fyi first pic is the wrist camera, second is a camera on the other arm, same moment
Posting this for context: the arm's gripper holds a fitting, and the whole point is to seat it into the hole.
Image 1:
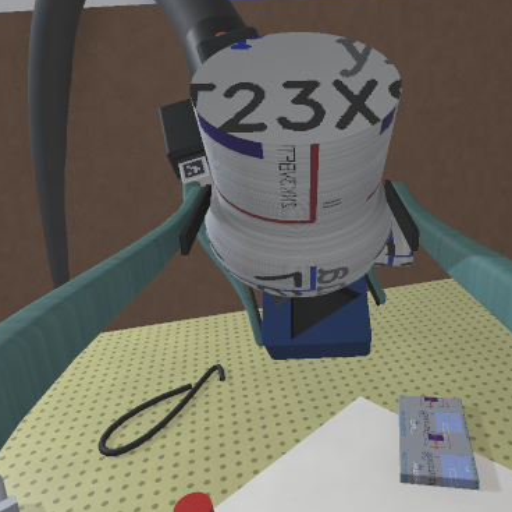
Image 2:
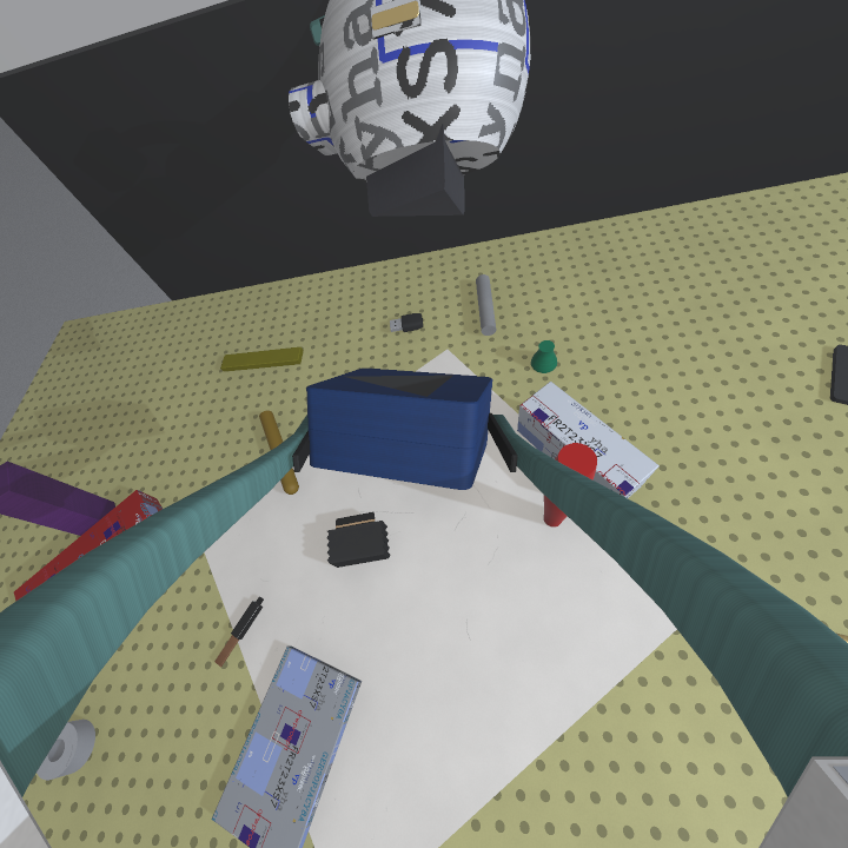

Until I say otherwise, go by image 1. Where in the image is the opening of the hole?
(314, 297)
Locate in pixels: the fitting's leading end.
(299, 267)
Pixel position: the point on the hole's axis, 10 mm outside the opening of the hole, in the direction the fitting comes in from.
(312, 288)
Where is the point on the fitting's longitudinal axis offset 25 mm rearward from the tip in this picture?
(298, 235)
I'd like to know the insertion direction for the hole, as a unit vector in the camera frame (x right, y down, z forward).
[0.13, 0.56, 0.82]
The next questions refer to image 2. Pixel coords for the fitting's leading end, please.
(426, 208)
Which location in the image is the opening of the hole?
(407, 381)
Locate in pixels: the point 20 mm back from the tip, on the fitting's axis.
(422, 129)
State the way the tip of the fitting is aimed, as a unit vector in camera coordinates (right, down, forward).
[0.07, 0.96, 0.26]
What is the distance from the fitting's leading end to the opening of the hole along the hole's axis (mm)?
50.6
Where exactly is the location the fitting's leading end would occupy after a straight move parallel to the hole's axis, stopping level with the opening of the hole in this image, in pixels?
(419, 378)
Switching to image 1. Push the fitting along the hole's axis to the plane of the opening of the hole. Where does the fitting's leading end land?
(311, 313)
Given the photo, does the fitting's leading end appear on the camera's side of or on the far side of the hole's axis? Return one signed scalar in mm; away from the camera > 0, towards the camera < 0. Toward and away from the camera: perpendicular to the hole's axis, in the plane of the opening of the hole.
-7.4
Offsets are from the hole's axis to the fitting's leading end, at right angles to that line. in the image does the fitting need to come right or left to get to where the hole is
right
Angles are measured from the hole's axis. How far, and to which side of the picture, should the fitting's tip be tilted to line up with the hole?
5° to the right
